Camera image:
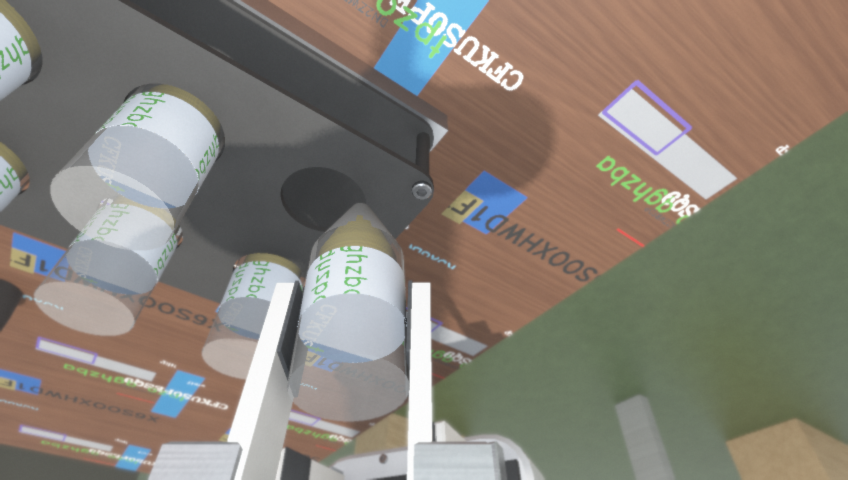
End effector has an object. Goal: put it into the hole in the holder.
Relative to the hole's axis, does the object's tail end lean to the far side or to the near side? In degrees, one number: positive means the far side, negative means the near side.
-6

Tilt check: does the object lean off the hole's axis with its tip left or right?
Left

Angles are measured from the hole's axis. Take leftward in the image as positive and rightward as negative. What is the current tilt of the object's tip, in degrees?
3°

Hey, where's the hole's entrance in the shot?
(323, 201)

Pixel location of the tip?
(360, 211)

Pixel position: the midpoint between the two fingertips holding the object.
(357, 306)

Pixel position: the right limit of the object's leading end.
(370, 213)

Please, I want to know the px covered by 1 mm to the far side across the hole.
2.2

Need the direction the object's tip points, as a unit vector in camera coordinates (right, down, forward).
[-0.07, -0.64, 0.76]

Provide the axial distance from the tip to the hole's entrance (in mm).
3.6 mm

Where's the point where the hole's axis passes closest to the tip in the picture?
(322, 208)

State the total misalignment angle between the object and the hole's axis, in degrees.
7°
